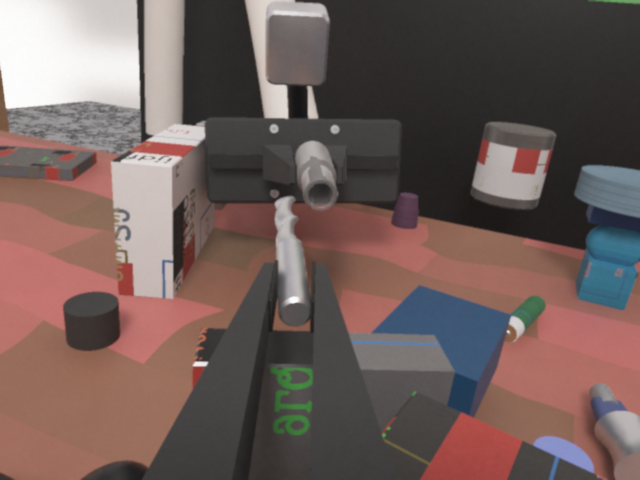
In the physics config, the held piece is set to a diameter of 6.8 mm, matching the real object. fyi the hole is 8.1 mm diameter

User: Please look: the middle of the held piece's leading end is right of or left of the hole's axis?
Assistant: Left
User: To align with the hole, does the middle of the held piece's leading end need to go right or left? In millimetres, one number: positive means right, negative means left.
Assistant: 11.6
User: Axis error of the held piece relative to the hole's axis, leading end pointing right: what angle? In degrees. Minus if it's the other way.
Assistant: -1
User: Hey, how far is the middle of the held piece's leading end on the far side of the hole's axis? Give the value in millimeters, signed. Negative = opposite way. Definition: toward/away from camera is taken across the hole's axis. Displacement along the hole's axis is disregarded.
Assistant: -1.2
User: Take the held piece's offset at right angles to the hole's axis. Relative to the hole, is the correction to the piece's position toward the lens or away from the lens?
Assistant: Away from the lens
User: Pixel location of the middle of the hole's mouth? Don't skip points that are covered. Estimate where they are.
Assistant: (320, 195)
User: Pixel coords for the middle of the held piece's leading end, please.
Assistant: (285, 201)
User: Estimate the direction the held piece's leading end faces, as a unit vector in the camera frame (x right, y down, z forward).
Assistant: [-0.09, -0.40, 0.91]
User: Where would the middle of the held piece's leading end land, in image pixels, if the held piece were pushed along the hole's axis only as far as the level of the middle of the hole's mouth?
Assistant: (285, 196)
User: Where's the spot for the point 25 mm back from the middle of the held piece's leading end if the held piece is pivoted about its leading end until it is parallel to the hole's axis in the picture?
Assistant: (285, 232)
